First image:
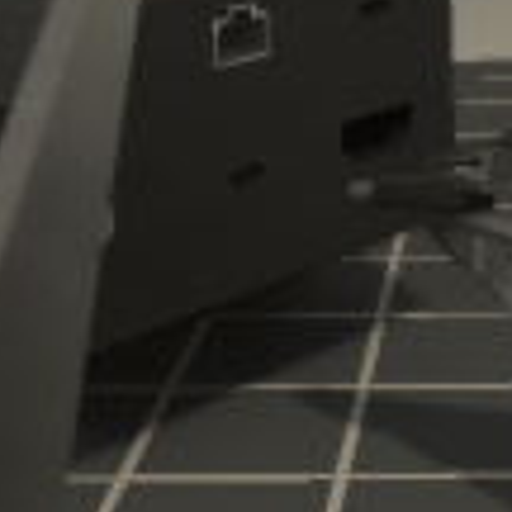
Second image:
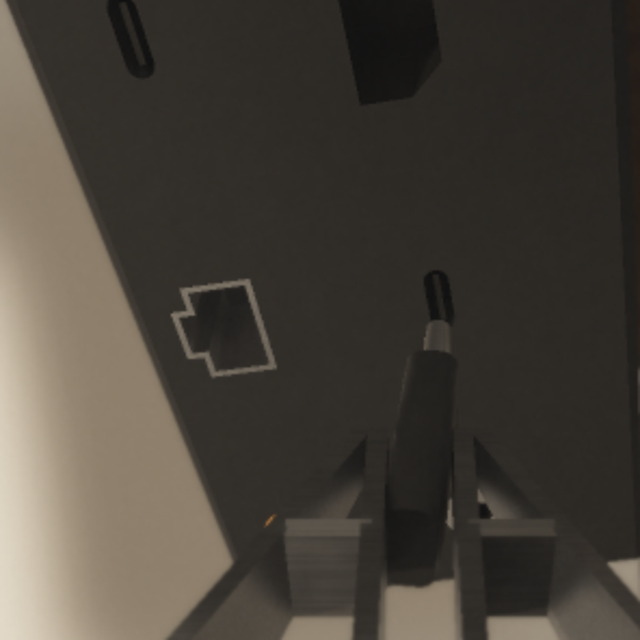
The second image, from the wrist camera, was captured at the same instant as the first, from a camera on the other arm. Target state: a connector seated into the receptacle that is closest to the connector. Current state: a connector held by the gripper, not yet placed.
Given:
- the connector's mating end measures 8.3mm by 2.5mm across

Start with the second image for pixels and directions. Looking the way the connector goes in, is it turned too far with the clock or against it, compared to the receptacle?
With it

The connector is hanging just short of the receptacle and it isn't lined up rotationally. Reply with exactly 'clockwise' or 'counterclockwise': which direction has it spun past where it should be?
clockwise

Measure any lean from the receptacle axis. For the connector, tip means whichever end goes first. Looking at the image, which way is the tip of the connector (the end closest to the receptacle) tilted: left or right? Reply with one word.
right

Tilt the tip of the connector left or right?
Left

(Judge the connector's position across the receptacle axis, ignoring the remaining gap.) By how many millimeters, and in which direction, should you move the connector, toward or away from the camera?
8.8 mm away from the camera

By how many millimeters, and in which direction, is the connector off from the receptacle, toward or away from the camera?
8.8 mm toward the camera
